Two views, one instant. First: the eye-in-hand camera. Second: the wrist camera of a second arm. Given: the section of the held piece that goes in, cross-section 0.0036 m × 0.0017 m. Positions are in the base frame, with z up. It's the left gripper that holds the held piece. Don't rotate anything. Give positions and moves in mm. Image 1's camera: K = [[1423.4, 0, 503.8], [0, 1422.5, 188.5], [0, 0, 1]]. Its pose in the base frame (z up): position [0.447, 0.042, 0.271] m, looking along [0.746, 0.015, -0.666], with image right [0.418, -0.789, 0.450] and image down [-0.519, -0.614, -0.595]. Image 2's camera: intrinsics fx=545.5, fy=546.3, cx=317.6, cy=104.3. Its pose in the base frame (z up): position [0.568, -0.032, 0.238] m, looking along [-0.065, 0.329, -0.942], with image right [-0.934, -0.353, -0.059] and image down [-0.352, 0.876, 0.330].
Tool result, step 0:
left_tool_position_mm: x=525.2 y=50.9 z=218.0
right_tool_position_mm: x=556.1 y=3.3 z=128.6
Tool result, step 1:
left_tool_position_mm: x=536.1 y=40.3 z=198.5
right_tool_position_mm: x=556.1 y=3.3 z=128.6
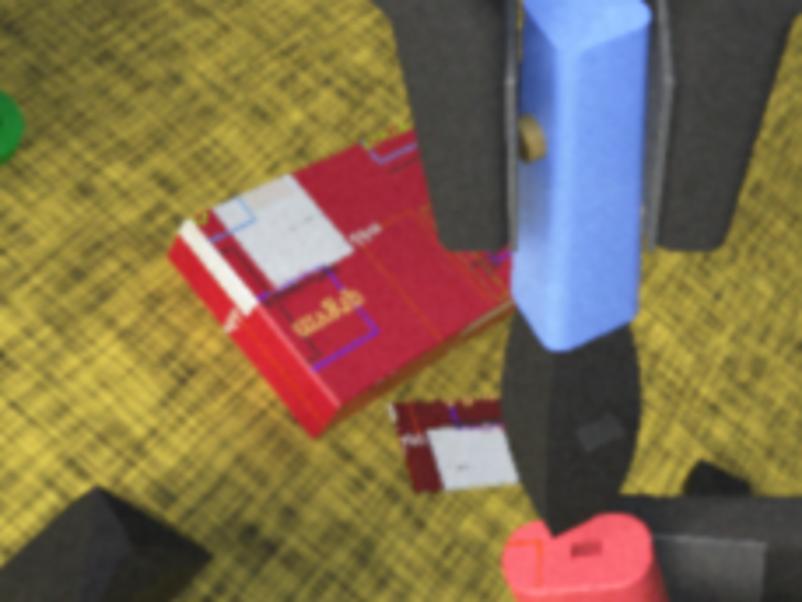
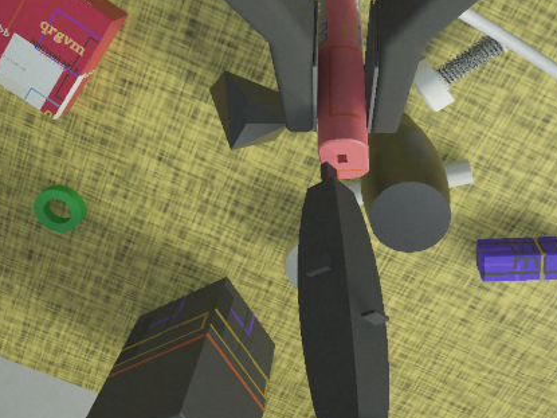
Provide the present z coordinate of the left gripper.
198.5 mm

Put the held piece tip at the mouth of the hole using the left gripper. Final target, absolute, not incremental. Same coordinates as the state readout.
x=534.4 y=37.1 z=199.6

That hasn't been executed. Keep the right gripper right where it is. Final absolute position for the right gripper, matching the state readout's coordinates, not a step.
x=556.1 y=3.3 z=128.6
